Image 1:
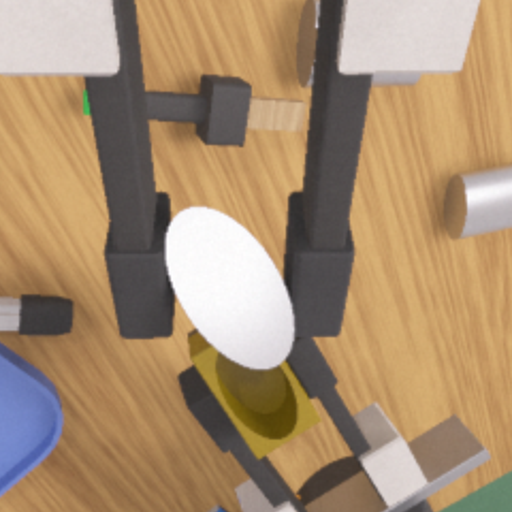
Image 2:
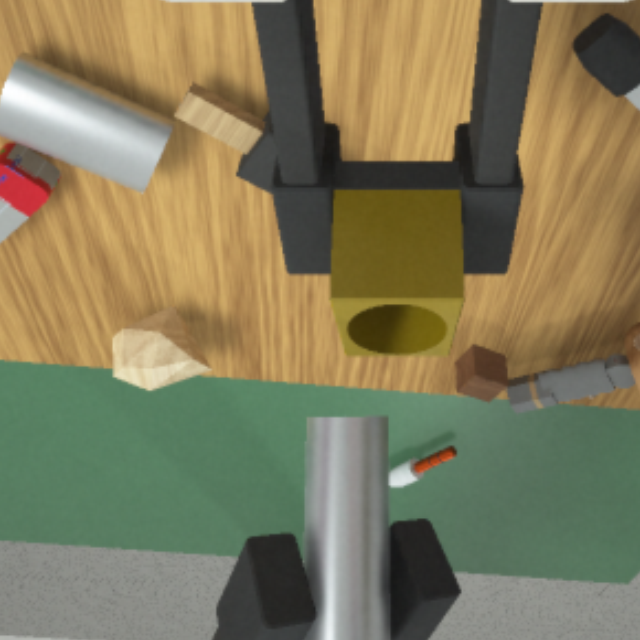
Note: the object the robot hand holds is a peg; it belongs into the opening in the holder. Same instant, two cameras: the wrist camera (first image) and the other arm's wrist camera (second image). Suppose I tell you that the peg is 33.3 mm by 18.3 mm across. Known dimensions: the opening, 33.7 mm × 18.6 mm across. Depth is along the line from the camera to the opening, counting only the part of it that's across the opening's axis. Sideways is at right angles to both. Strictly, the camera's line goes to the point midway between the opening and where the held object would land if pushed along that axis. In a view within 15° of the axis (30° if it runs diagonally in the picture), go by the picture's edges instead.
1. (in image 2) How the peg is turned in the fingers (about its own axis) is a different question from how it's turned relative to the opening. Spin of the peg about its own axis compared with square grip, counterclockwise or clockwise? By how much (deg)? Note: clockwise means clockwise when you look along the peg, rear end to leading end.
32° counterclockwise
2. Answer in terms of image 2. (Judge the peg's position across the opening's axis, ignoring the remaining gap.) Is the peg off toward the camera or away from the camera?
away from the camera
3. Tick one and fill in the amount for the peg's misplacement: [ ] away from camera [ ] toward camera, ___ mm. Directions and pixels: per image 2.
Away from camera, 35.2 mm
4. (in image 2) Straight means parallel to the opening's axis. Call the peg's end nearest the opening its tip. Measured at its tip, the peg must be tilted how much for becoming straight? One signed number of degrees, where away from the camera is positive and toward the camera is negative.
+9°
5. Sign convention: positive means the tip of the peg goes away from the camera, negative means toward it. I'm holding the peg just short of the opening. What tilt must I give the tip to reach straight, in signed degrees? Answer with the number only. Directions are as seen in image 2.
9
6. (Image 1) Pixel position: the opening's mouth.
(257, 390)
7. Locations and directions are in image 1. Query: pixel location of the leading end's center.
(230, 274)
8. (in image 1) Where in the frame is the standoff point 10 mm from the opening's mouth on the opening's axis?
(262, 403)
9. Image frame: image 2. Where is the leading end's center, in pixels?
(348, 416)
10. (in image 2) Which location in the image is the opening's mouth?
(397, 332)
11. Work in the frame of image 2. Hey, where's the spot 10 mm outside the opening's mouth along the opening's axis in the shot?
(397, 386)
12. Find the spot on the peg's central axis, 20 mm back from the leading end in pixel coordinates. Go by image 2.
(347, 512)
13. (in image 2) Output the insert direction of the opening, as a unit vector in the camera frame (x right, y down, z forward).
[0.00, -0.90, 0.43]
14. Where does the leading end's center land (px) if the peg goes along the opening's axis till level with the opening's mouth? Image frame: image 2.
(349, 373)
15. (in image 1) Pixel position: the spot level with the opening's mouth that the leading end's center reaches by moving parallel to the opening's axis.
(226, 268)
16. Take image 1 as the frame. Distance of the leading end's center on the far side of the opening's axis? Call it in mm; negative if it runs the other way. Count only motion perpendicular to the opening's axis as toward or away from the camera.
-36.1
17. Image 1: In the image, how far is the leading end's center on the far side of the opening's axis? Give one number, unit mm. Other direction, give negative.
-36.1
